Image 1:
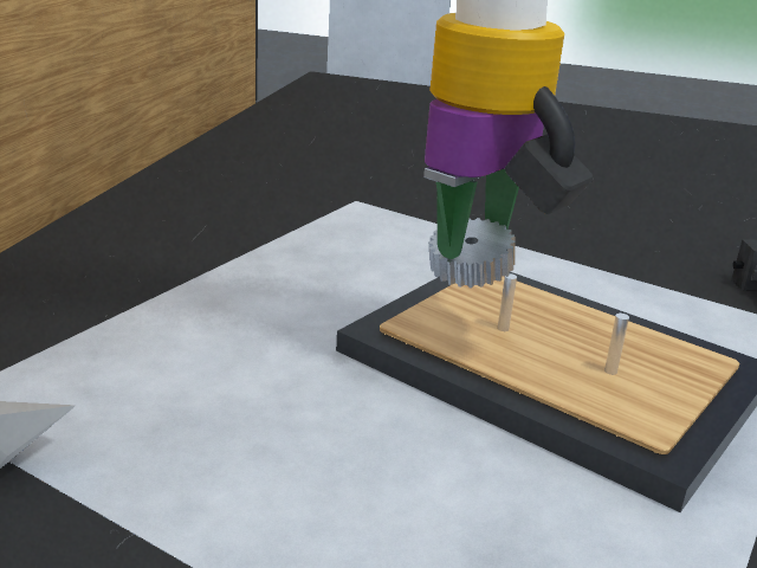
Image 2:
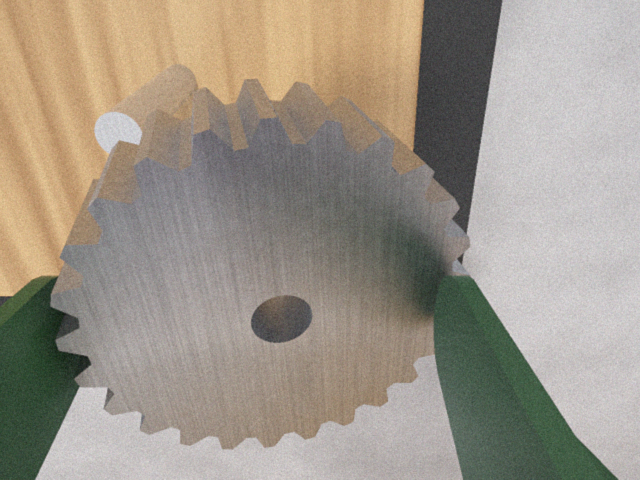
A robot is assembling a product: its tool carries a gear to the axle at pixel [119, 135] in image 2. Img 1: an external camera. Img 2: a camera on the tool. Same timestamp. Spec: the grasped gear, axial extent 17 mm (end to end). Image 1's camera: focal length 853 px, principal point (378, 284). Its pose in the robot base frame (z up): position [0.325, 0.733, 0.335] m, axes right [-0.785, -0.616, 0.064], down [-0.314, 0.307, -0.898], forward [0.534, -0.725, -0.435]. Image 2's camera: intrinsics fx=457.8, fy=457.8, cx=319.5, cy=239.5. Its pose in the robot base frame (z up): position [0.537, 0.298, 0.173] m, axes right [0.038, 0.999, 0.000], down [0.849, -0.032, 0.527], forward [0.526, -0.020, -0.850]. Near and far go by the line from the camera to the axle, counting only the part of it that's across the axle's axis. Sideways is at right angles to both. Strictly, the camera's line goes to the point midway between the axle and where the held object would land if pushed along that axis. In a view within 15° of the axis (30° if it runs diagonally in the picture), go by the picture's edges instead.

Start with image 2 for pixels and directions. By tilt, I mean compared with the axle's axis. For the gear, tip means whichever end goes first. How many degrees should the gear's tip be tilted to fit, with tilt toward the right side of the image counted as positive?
11.4°
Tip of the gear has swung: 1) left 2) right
1
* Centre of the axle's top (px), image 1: (510, 276)
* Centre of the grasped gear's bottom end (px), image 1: (472, 262)
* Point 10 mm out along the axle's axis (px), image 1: (512, 262)
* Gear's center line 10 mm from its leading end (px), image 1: (471, 250)
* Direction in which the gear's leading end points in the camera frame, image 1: [0.09, 0.81, 0.58]
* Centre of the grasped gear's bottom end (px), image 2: (265, 250)
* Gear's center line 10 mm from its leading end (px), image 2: (274, 286)
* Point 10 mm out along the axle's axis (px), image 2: (94, 157)
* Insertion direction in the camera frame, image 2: [0.00, -0.53, 0.85]
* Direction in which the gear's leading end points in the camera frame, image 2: [-0.23, -0.52, 0.82]
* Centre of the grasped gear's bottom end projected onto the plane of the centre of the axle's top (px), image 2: (271, 214)
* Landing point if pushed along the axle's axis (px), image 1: (470, 280)
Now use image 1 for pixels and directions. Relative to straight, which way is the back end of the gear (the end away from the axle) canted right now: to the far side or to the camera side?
Camera side
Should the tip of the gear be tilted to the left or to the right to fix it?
The tip should be tilted to the left.
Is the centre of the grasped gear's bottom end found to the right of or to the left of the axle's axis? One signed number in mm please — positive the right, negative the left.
-26.2
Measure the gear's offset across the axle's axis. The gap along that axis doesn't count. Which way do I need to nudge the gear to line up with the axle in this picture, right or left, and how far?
Right, 26.2 mm
